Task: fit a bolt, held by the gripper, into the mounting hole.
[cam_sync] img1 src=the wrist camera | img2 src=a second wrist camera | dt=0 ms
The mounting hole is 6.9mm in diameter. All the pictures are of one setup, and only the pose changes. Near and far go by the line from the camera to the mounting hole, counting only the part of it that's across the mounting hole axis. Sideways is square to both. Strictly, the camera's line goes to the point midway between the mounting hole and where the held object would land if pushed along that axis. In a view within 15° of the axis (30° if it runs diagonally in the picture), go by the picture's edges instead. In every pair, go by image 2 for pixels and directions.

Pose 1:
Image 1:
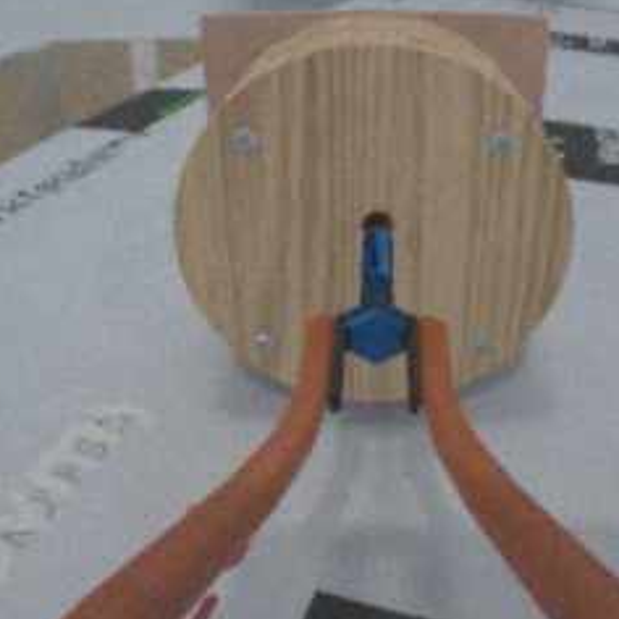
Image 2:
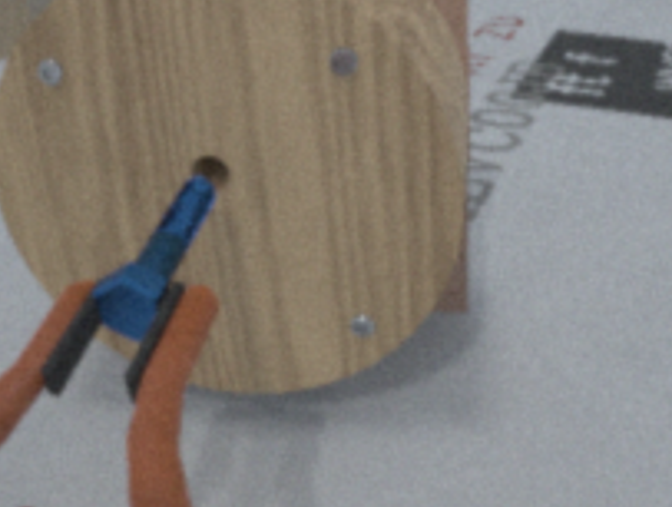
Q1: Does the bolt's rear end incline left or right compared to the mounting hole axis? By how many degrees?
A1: 0°
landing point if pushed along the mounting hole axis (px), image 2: (210, 174)
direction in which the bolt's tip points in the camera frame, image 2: [0.06, -0.50, 0.86]

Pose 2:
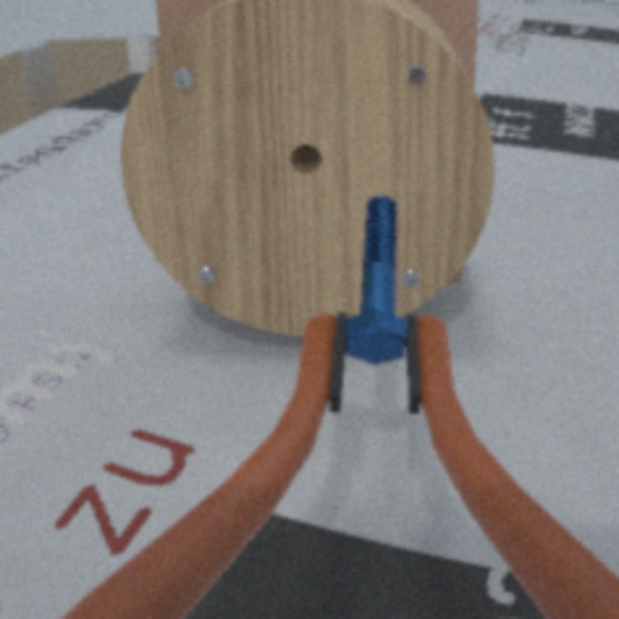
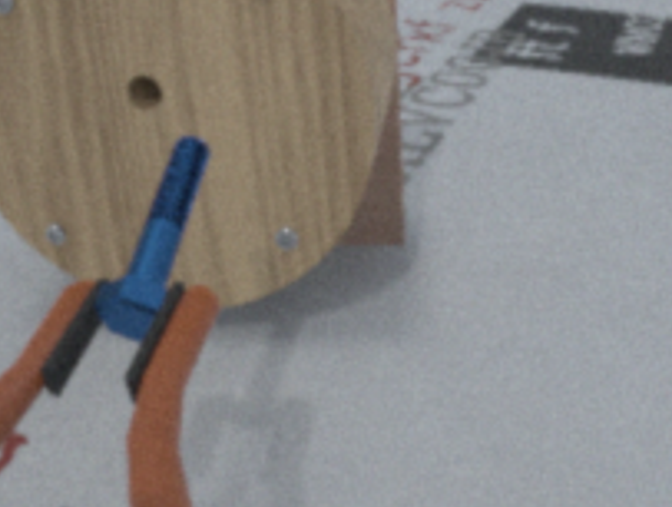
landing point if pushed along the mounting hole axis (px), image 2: (231, 94)
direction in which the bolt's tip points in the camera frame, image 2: [0.08, -0.75, 0.66]

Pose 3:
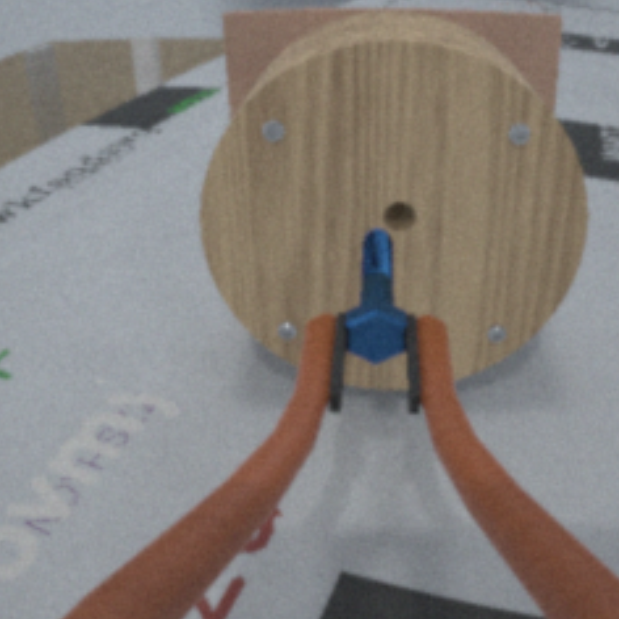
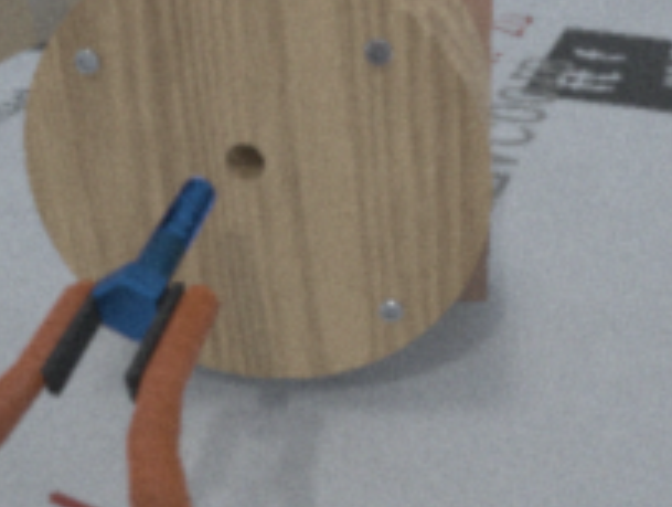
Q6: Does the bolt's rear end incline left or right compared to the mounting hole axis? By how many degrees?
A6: 0°
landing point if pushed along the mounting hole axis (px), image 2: (218, 160)
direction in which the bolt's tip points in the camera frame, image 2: [0.06, -0.50, 0.86]

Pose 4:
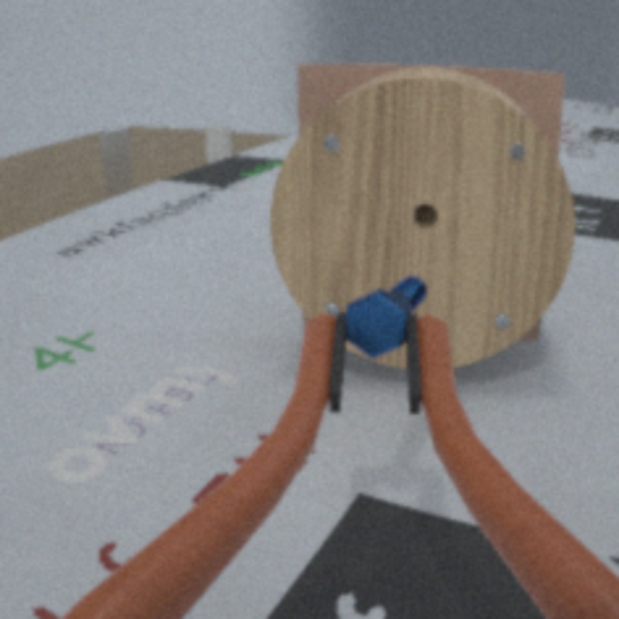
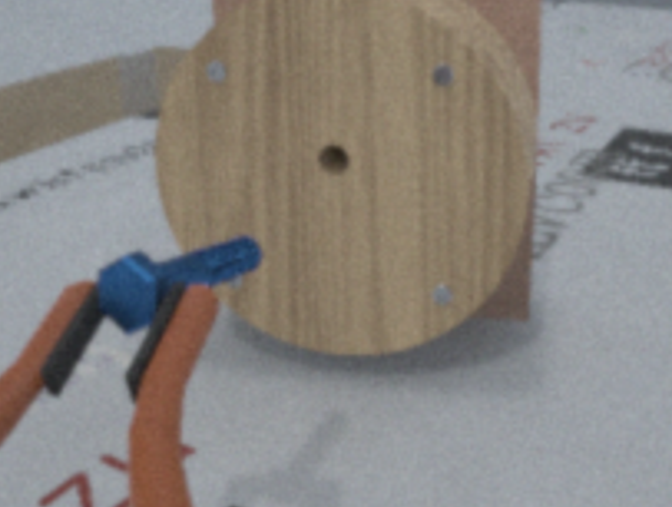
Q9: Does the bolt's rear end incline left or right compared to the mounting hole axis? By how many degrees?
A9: left, 8°
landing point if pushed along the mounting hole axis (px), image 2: (332, 160)
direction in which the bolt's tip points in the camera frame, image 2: [0.31, -0.13, 0.94]

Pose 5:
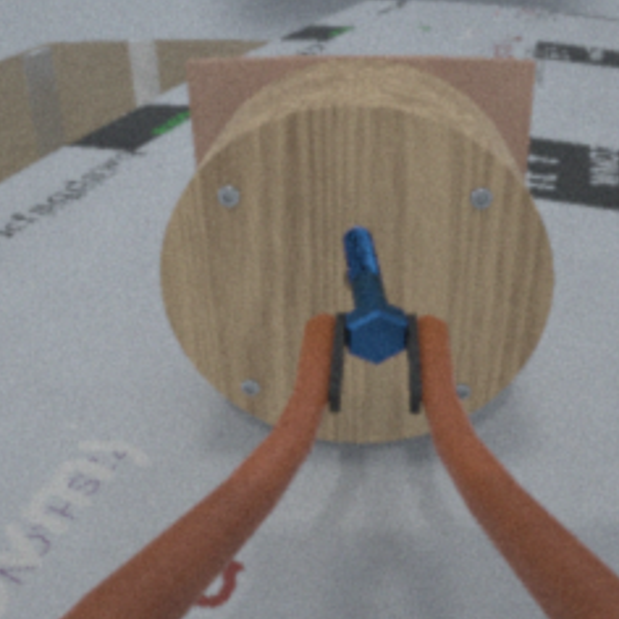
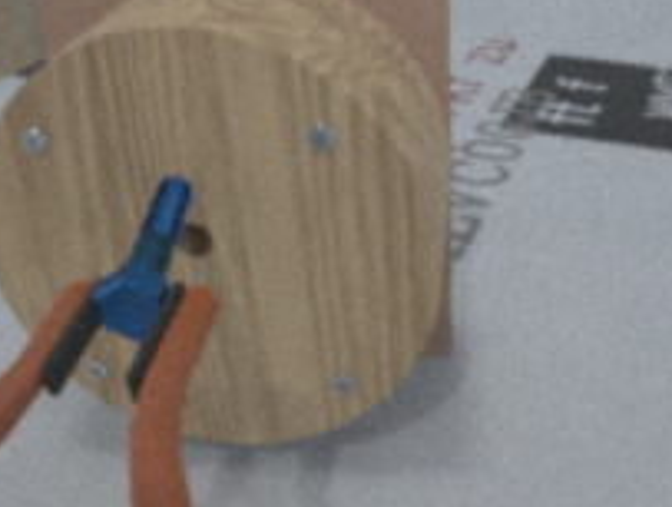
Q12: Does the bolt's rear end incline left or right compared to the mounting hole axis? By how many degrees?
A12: right, 7°
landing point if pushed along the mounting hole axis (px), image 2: (181, 181)
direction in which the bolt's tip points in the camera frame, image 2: [-0.07, -0.51, 0.85]

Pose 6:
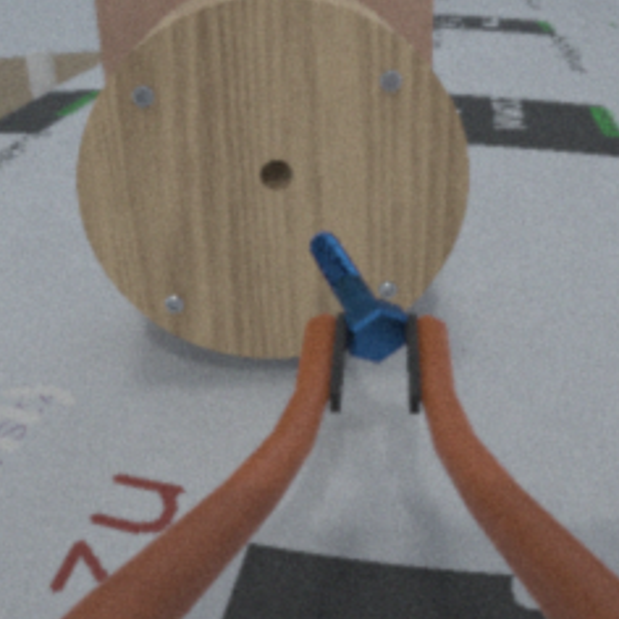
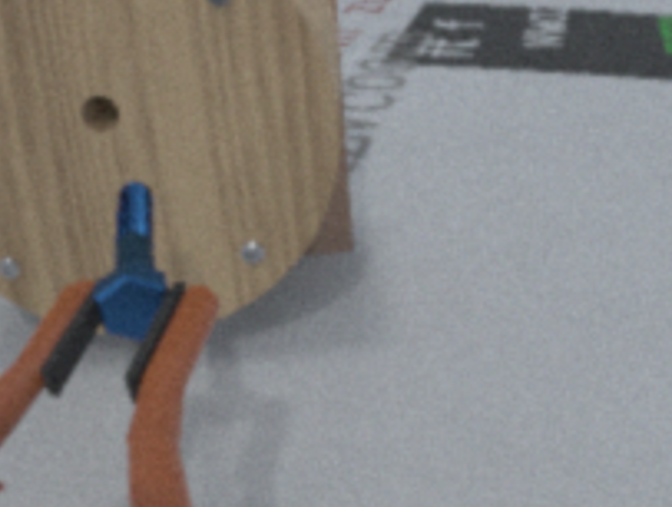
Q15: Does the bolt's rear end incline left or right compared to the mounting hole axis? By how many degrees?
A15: right, 9°
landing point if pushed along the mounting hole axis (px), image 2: (153, 156)
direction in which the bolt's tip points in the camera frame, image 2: [-0.29, -0.47, 0.83]
